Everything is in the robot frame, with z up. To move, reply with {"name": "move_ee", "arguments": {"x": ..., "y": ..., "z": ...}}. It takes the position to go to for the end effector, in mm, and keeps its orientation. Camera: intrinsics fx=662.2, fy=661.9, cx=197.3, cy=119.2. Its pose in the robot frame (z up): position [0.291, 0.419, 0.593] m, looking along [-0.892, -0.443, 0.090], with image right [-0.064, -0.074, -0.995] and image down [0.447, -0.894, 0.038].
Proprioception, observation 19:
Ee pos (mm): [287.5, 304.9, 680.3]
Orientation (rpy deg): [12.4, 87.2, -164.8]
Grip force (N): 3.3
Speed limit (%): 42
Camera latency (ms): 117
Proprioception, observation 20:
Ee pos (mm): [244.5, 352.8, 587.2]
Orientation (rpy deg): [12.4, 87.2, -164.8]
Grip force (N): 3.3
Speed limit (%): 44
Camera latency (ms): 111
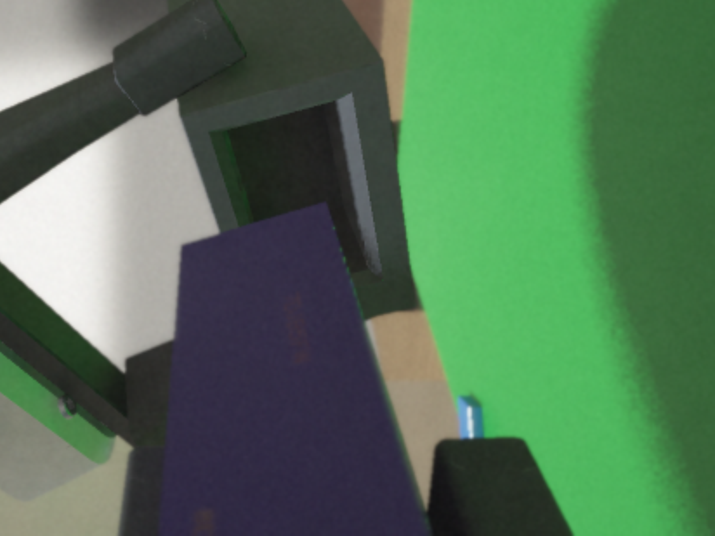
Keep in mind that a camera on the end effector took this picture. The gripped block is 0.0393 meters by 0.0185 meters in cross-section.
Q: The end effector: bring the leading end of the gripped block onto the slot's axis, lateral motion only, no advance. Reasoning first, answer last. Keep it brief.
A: Now at [244.5, 352.8, 587.2]
Move by [-1.8, -6.3, -7.7]
x: 244.5 - 1.8 = 242.7
y: 352.8 - 6.3 = 346.5
z: 587.2 - 7.7 = 579.5
So: {"name": "move_ee", "arguments": {"x": 242.7, "y": 346.5, "z": 579.5}}
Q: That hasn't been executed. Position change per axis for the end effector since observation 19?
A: [-43.0, 47.9, -93.1]
